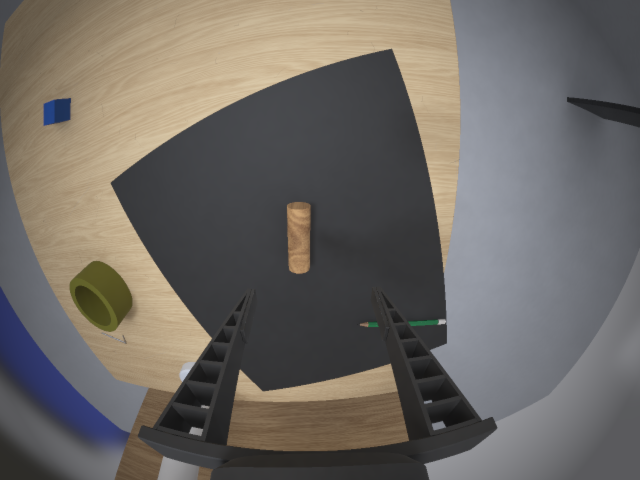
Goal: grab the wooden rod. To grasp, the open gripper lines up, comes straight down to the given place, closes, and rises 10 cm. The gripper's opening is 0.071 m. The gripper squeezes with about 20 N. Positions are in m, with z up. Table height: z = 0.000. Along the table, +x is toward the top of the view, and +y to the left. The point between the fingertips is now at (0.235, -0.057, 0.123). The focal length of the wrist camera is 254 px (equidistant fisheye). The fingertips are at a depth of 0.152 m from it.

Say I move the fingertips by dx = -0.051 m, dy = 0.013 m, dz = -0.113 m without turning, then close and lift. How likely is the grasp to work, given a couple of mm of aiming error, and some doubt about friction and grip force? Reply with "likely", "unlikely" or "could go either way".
likely

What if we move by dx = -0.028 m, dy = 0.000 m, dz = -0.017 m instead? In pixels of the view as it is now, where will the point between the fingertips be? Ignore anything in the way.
(314, 310)

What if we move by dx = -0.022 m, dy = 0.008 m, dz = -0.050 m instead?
(303, 278)

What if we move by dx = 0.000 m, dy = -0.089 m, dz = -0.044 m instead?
(423, 255)

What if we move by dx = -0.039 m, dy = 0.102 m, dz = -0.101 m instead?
(218, 263)

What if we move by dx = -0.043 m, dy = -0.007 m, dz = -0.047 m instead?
(321, 299)

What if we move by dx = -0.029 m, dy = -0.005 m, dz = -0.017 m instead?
(320, 310)

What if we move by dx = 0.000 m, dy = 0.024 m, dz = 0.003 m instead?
(274, 298)

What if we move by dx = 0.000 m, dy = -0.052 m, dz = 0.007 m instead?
(399, 299)
